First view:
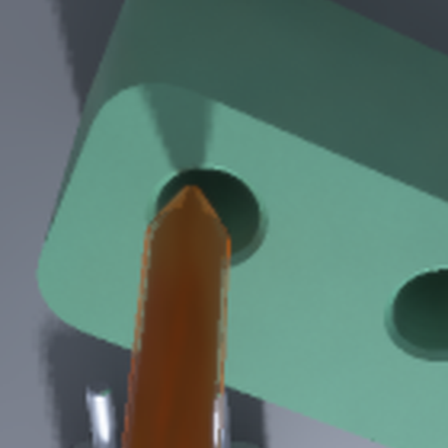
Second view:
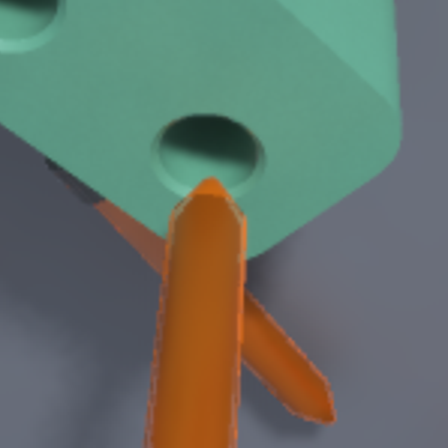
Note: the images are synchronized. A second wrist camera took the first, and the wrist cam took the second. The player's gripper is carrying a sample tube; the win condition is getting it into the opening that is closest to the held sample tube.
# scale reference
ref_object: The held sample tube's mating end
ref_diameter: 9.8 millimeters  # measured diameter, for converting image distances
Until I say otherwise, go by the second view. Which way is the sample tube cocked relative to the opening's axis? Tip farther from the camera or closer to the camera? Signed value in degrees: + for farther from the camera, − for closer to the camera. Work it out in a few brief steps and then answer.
If it were straight, the sample tube would be seen about 42° from end-on
It's seen about 36° from end-on
Its back end leans 42 - 36 = 6° closer to the camera, so its tip points farther from the camera
=> +6

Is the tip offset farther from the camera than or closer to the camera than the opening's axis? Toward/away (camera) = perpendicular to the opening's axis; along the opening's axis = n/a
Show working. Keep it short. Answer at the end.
The second view: tip at (211, 184), opening at (208, 159)
The first view: tip at (191, 193), opening at (207, 219)
Let g be the gap along the axis, d the offset away from the second view's camera, and s the offset to the right in the second view
s ≈ 0.7 mm
In the second view it looks 3.2 mm out along the axis: 0.66 g + 0.75 d = 3.2
In the first view it looks -2.6 mm out along the axis: 0.54 g - 0.76 d + 0.36 s = -2.6
Solving: g = 0.3 mm, d = 4.0 mm
=> farther
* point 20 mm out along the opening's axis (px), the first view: (192, 318)
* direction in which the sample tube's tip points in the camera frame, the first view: [0.00, -0.77, 0.63]
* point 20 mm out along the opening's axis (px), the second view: (199, 271)
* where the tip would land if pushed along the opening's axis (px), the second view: (211, 183)
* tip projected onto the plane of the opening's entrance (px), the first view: (191, 192)

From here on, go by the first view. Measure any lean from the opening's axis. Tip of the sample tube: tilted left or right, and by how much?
Left by 3°

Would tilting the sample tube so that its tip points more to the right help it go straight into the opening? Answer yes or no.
yes
